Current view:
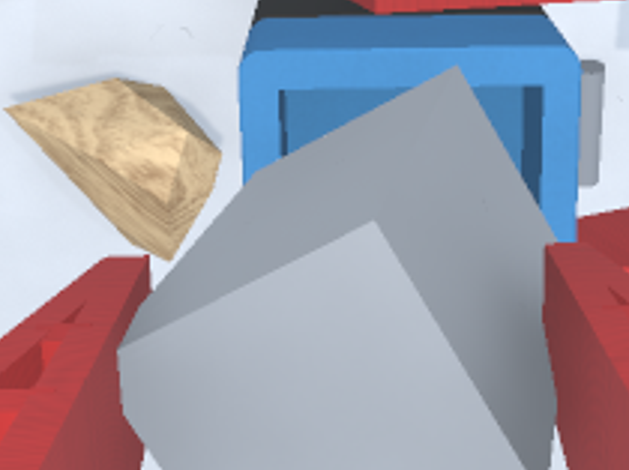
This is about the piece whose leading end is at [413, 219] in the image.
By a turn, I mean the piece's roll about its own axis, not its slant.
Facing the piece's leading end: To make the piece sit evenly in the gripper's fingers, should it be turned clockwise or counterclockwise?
Counterclockwise

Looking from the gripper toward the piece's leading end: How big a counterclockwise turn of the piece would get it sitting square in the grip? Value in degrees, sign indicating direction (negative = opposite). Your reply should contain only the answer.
-30

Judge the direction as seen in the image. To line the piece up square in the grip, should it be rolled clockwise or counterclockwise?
Clockwise
